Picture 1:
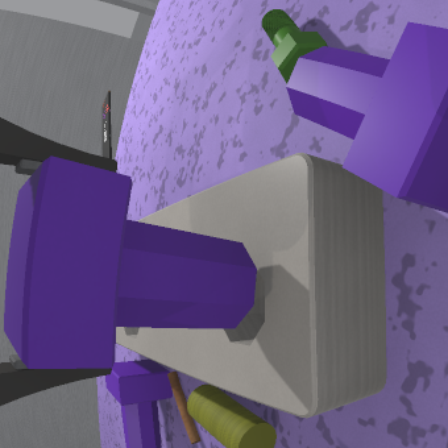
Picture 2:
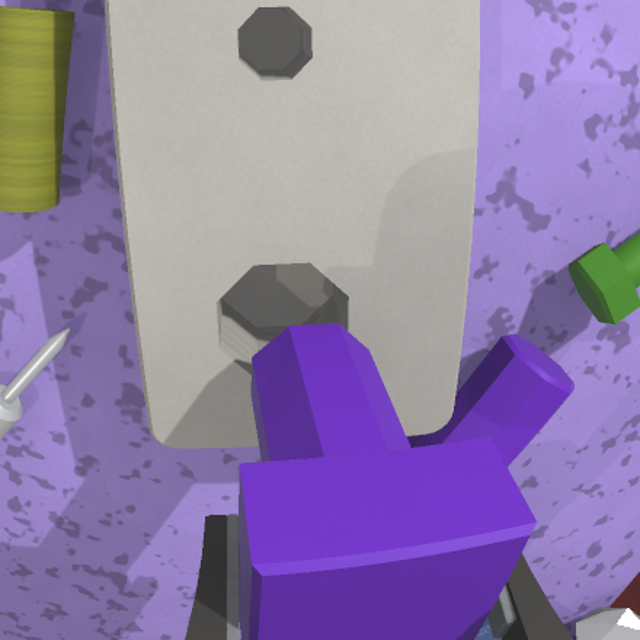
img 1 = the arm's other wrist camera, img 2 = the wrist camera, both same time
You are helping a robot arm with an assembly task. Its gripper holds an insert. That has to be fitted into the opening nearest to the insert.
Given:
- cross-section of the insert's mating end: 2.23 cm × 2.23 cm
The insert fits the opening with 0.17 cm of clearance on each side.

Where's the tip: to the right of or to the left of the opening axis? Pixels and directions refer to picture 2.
Right
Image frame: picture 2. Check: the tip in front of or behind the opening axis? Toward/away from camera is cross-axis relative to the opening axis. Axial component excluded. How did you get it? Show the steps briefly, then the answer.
Picture 2: tip at (308, 369), opening at (283, 324)
Picture 1: tip at (230, 285), opening at (238, 300)
Let g be the gap along the axis, d the offset away from picture 2's camera, and s the offset to the right in picture 2
s ≈ 3.6 mm
In picture 2 it looks 9.3 mm out along the axis: 0.47 g + 0.88 d - 0.03 s = 9.3
In picture 1 it looks 1.9 mm out along the axis: 0.84 g - 0.54 d + 0.04 s = 1.9
Solving: g = 6.7 mm, d = 7.1 mm
=> Behind
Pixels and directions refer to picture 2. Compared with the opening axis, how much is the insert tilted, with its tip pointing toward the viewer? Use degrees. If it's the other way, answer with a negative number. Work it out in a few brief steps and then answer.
Tip at (308, 369)
50 mm back along its center line: (371, 589)
If it were straight, that would be at (342, 568)
The difference has a component of 28.1 px away from the viewer
At about 4.51 px/mm, that's 28.1 / 4.51 = 6.2 mm
Its rear end leans asin(6.2 / 50) = 7° that way, so its tip points toward the viewer
=> +7
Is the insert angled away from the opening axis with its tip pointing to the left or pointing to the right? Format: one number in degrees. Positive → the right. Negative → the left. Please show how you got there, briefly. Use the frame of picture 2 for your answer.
Tip at (308, 369)
50 mm back along its center line: (371, 589)
If it were straight, that would be at (342, 568)
The difference has a component of 27.0 px to the right
At about 7.69 px/mm, that's 27.0 / 7.69 = 3.5 mm
Its rear end leans asin(3.5 / 50) = 4° that way, so its tip points to the left
=> -4
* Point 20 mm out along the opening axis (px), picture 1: (176, 302)
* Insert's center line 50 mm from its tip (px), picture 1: (43, 263)
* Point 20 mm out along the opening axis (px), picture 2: (290, 378)
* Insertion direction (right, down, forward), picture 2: [-0.01, -0.29, 0.96]
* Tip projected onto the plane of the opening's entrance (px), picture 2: (305, 352)
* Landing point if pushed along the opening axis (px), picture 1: (250, 284)
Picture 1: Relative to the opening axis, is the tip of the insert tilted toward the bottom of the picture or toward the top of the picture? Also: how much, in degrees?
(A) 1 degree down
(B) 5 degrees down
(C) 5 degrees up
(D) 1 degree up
B
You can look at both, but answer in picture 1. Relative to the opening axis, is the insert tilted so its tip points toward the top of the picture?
No
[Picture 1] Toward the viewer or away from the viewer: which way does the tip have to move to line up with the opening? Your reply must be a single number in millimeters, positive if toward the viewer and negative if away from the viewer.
-6.7
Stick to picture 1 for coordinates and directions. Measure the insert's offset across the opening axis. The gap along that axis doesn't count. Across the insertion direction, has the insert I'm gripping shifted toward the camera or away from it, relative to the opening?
It has shifted toward the camera.
